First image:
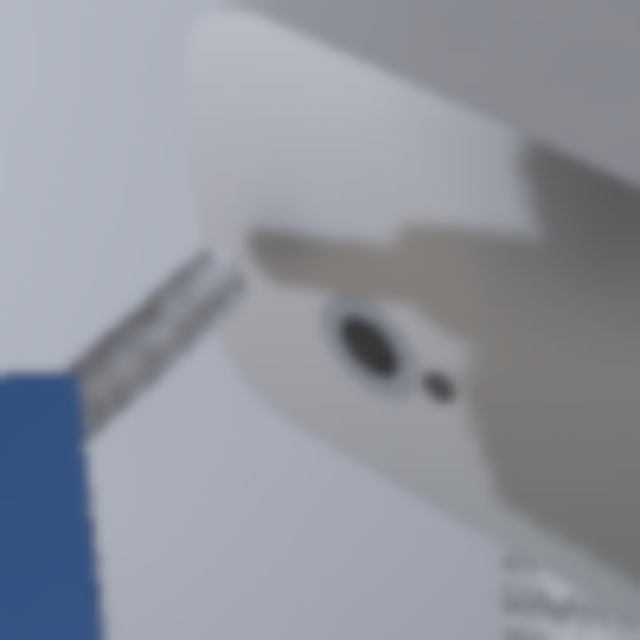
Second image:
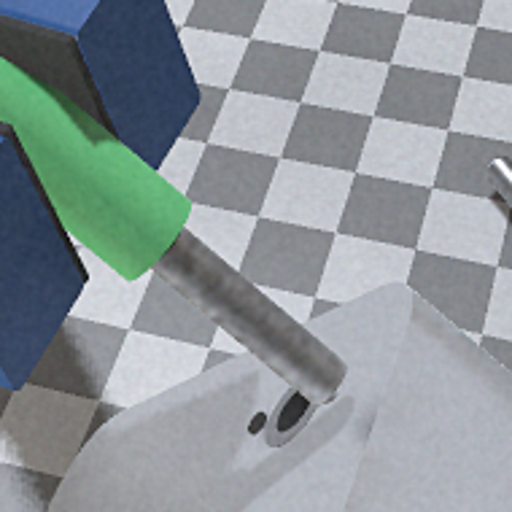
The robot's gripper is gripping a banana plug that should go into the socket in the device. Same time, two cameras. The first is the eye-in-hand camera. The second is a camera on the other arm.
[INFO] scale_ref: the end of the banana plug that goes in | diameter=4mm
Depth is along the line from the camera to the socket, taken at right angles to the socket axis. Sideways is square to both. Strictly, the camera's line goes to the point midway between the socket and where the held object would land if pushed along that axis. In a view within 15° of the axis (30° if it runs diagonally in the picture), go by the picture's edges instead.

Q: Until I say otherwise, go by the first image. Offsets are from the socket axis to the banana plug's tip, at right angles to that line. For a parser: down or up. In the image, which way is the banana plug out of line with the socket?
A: up
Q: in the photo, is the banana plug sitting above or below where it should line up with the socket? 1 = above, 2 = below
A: 1
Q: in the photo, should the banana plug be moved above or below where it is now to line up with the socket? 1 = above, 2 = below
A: 2
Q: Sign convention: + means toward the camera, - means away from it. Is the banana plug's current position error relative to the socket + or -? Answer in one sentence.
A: The error is -.
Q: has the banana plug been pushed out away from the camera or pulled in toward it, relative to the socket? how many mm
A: pushed out away from the camera, 4 mm
